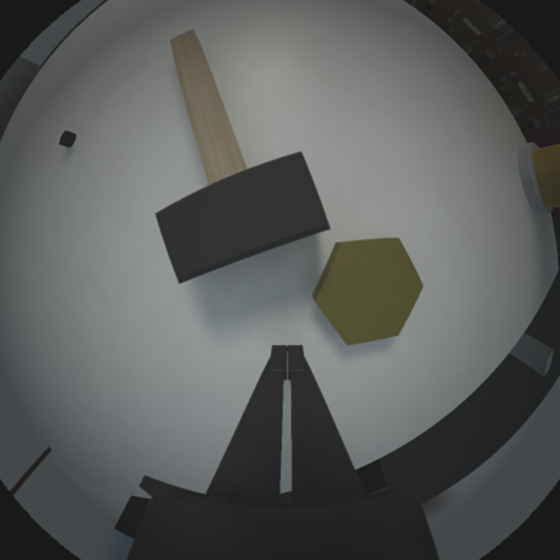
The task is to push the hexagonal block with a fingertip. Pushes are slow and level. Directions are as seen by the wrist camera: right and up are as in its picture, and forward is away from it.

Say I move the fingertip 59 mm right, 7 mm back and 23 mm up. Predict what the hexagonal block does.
It slides, and turns counterclockwise by about 35° (seen from above).

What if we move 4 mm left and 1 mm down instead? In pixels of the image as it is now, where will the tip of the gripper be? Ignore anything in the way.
[281, 351]
